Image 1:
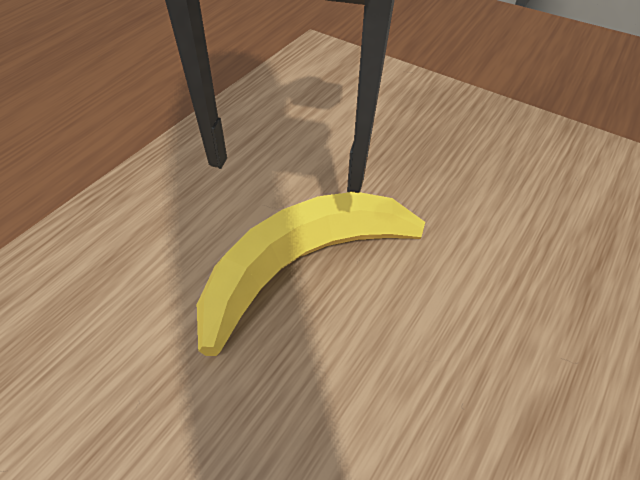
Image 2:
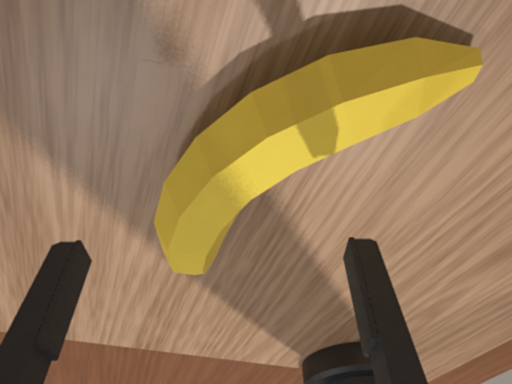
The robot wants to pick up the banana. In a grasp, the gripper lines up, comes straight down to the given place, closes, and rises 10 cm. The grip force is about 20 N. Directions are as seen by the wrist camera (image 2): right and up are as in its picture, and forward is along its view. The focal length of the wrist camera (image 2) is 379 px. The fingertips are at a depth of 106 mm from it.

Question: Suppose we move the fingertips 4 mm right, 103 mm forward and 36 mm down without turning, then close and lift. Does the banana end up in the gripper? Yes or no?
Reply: No

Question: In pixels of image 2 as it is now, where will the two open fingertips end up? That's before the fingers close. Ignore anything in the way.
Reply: (177, 286) and (308, 285)

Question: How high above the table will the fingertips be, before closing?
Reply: 11 mm

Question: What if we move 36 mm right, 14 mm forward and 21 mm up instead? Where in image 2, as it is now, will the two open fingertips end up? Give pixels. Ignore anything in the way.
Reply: (220, 176) and (447, 174)

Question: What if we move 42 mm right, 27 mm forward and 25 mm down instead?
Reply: (243, 310) and (448, 307)

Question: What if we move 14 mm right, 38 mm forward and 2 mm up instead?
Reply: (168, 230) and (358, 228)

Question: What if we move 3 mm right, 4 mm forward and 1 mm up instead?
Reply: (103, 245) and (352, 242)

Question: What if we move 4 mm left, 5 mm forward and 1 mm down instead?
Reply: (82, 250) and (329, 247)
